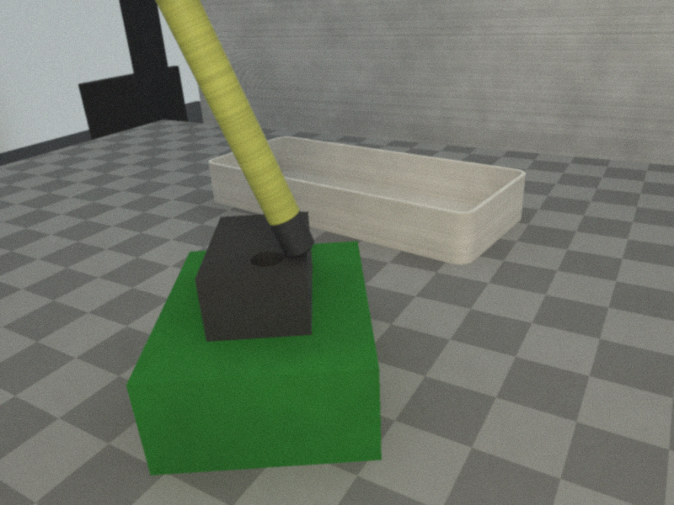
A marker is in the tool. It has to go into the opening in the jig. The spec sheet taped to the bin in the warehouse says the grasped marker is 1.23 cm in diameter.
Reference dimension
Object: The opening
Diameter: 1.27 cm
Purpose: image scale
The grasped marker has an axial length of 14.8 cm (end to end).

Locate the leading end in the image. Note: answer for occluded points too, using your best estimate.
(300, 249)
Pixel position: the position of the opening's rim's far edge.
(266, 251)
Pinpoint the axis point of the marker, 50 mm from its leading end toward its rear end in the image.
(240, 126)
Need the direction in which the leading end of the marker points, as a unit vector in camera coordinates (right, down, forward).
[0.38, 0.82, 0.42]
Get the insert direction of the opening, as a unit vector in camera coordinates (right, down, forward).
[0.05, 0.90, 0.43]
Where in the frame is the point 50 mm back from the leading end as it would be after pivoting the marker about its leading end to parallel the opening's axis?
(288, 114)
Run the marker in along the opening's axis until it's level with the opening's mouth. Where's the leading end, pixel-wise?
(301, 257)
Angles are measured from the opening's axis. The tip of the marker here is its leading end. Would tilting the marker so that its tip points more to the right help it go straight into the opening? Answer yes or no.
no
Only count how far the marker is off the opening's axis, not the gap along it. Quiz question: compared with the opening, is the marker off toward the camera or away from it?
Toward it
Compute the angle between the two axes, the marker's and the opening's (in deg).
19°
